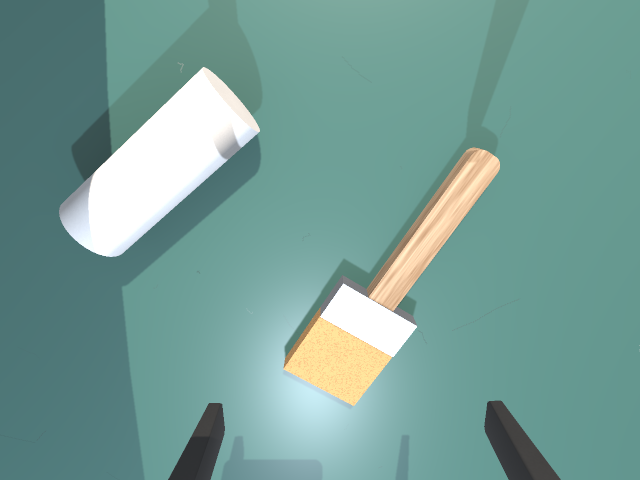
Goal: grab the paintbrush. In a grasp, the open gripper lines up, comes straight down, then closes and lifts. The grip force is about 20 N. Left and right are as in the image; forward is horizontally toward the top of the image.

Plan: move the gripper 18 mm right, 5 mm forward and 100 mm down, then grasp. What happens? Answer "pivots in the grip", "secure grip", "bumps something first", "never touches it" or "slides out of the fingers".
secure grip
